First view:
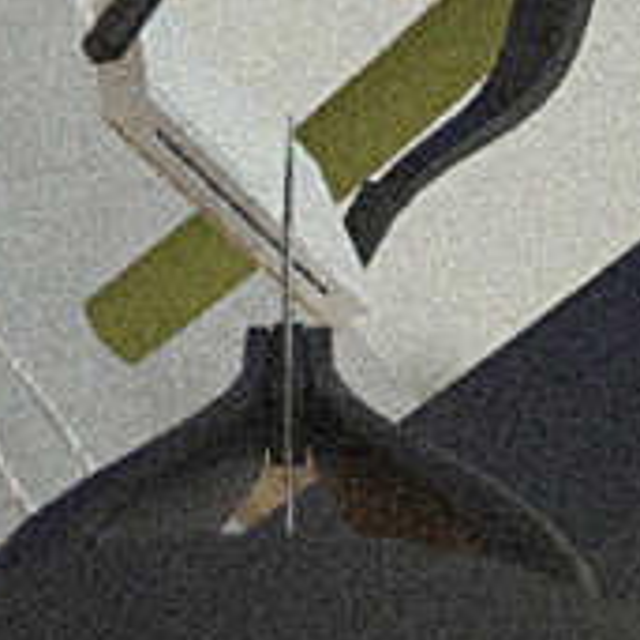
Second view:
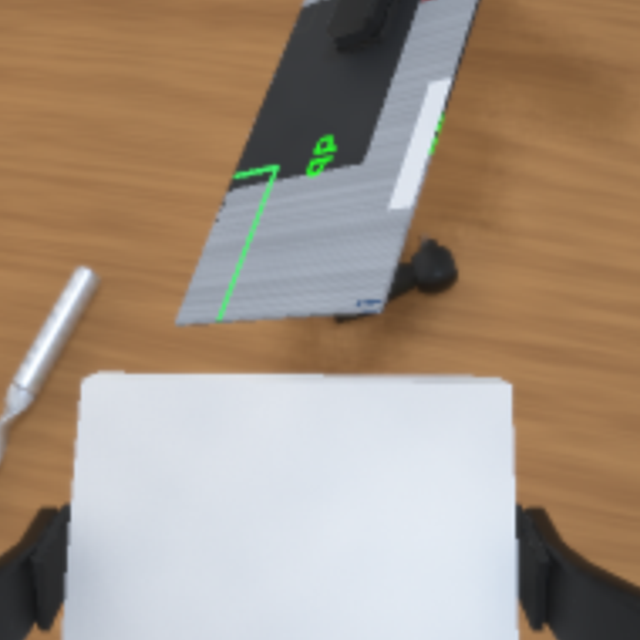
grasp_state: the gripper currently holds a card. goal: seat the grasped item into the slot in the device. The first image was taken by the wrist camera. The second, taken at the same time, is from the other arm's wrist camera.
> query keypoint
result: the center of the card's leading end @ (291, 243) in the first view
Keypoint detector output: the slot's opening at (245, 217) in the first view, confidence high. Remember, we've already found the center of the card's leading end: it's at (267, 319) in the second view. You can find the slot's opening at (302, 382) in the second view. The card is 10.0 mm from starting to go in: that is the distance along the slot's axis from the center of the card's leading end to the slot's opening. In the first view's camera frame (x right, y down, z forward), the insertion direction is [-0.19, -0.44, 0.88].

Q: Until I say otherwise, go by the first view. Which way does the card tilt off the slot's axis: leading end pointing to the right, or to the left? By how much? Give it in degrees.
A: 6° right
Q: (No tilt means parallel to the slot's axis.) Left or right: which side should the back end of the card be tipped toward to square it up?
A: Right
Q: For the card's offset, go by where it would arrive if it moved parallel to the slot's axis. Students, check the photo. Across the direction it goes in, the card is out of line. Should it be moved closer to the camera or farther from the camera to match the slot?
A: Closer
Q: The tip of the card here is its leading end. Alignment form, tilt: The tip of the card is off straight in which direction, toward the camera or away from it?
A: The tip is off straight by 15° away from the camera.
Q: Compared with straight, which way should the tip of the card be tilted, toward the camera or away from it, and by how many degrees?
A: Toward the camera, 15°
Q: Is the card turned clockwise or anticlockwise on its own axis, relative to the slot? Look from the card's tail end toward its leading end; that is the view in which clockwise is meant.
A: Clockwise
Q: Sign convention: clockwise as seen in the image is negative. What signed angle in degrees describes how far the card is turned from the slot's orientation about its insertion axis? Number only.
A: -41
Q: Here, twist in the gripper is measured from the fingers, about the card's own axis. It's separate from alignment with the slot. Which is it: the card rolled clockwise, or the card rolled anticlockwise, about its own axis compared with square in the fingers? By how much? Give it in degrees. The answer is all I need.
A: 0°
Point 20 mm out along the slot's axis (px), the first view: (259, 265)
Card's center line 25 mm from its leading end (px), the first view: (290, 282)
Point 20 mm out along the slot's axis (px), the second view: (304, 281)
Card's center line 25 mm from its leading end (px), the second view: (310, 201)
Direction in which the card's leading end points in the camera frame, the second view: [-0.31, 0.91, -0.28]
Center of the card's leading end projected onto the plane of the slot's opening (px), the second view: (265, 372)
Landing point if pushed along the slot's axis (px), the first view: (283, 220)
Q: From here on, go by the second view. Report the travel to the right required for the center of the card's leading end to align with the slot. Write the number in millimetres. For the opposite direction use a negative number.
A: +6.6
